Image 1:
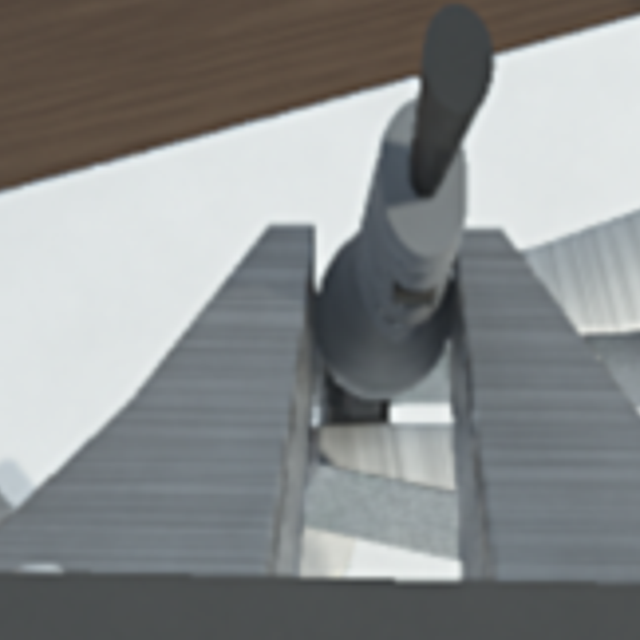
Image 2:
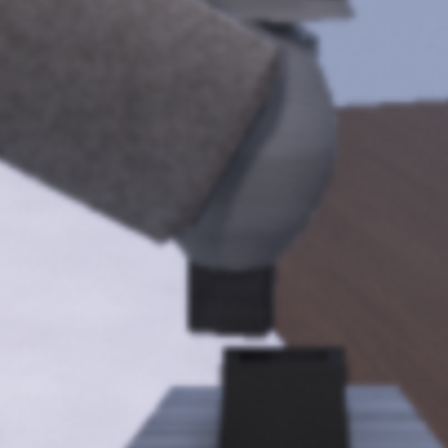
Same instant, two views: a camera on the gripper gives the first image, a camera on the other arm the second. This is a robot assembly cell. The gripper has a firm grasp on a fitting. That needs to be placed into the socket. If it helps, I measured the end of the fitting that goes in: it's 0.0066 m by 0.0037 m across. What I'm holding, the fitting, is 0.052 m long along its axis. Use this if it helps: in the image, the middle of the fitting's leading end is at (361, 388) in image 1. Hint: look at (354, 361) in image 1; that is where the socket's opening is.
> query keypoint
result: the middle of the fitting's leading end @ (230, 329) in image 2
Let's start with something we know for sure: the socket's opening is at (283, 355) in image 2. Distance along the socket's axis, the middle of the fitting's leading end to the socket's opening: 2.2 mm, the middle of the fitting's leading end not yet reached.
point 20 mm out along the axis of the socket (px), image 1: (357, 265)
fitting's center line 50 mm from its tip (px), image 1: (453, 78)
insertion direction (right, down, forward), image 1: [-0.02, 0.56, 0.83]
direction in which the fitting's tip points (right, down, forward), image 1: [-0.14, 0.59, 0.80]
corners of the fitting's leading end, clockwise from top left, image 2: (194, 318), (276, 324), (268, 340), (184, 333)
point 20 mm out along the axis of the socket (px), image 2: (283, 101)
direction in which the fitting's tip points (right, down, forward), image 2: [-0.03, 0.94, 0.33]
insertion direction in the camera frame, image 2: [0.00, 0.98, 0.21]
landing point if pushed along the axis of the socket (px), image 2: (231, 356)
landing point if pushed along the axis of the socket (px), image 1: (360, 397)
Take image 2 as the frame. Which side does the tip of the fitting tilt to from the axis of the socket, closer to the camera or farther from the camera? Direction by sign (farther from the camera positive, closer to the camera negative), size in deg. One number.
7
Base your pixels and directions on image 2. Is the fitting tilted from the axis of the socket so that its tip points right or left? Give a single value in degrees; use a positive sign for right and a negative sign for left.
-1
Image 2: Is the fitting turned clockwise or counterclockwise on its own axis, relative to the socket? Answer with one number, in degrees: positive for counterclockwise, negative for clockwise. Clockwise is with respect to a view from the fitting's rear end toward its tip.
-9
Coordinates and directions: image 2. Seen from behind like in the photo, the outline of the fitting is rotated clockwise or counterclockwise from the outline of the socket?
clockwise
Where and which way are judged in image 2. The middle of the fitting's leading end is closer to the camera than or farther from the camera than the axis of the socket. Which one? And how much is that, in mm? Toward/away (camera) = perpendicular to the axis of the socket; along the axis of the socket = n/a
closer, 0.1 mm
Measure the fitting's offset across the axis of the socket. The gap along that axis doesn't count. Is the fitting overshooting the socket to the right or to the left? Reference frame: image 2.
left
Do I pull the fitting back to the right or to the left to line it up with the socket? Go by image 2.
right
